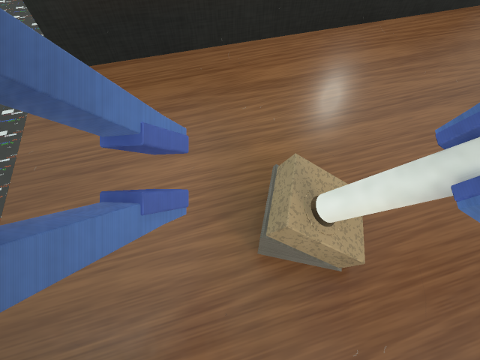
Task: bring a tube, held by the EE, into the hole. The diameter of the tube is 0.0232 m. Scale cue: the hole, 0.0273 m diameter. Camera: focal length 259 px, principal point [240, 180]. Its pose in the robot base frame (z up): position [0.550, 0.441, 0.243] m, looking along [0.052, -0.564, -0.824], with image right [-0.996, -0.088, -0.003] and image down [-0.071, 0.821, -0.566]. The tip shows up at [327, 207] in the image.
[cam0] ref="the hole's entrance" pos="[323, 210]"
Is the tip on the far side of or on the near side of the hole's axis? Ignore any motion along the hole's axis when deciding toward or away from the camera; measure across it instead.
Near side
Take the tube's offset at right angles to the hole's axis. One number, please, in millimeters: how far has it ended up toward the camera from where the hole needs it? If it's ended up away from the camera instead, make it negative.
+8 mm
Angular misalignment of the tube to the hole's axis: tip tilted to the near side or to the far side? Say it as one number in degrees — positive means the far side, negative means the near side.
+4
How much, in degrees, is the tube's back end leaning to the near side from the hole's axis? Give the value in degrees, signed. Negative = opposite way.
+4
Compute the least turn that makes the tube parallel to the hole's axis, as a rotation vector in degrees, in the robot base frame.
[6, 0, 3]
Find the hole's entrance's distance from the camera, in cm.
22.8 cm
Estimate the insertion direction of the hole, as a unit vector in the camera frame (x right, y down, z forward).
[-0.48, 0.41, 0.78]
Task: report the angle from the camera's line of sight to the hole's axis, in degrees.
51°
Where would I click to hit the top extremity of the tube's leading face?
[321, 193]
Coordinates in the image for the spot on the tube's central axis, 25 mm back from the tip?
[353, 200]
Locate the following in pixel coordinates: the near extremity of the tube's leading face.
[317, 211]
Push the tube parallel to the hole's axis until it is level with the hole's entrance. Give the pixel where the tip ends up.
[316, 212]
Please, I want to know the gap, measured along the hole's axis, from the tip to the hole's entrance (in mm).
12 mm
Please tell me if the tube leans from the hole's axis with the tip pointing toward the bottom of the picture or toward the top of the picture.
Up
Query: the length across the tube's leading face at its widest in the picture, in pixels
30 px
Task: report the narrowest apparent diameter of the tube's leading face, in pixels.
21 px
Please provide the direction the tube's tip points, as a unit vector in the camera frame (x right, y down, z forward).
[-0.46, 0.30, 0.84]
